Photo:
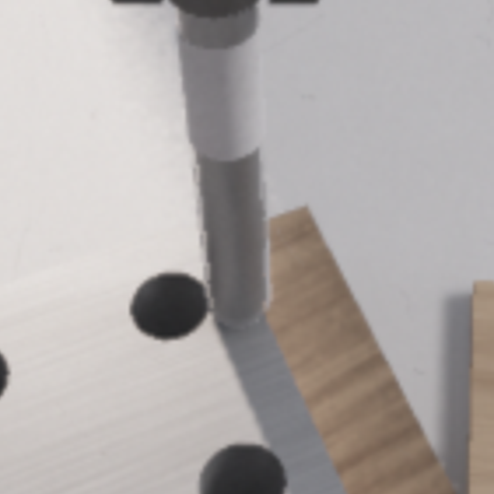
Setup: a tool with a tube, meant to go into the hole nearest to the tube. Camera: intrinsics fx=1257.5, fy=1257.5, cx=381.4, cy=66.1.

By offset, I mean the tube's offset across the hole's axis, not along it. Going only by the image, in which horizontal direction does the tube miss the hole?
Rightward
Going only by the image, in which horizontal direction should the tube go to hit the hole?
Leftward
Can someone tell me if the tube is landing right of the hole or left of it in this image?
It's landing right of it.
